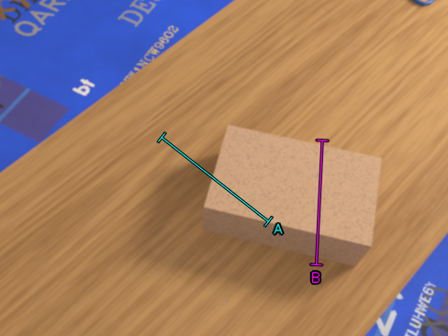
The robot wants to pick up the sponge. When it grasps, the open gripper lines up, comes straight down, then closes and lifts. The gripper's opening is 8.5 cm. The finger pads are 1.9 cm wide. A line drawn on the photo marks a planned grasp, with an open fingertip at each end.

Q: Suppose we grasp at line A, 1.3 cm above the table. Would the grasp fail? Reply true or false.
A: true
